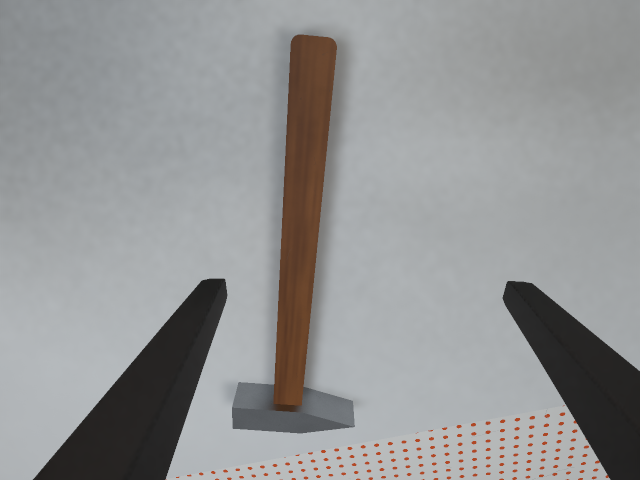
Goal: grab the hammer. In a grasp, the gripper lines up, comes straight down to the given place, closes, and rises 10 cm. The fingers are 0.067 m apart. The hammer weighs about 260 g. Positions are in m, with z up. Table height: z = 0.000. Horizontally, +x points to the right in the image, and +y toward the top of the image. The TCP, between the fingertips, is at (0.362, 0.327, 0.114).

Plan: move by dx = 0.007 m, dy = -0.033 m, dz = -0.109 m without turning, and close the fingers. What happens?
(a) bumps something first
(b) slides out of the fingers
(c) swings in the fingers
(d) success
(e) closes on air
a
